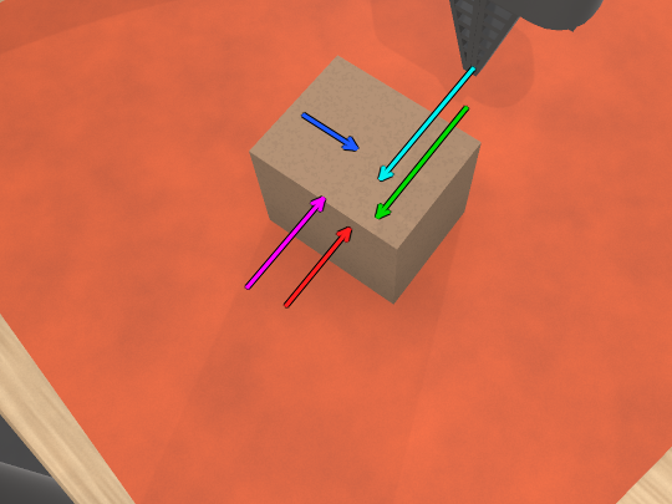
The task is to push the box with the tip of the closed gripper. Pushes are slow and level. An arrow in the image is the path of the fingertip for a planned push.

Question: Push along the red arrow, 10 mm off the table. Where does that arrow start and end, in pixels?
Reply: From (286, 305) to (348, 229)

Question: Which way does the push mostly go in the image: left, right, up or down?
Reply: up

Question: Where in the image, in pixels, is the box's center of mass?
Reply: (366, 184)

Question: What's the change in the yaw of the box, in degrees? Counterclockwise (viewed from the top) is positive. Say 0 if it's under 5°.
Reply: 0
